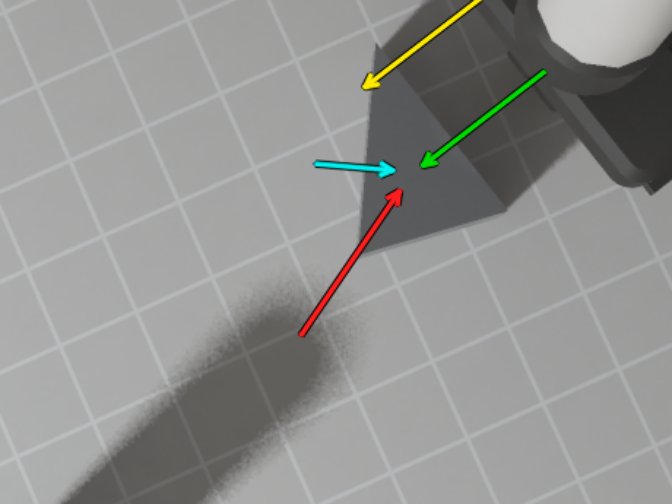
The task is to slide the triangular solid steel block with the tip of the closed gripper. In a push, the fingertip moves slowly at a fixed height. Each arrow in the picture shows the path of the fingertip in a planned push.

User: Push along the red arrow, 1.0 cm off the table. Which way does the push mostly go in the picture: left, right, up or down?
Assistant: up

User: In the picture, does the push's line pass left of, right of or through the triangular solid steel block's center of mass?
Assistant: Through it

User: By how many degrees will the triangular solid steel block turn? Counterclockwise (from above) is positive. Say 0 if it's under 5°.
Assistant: 0
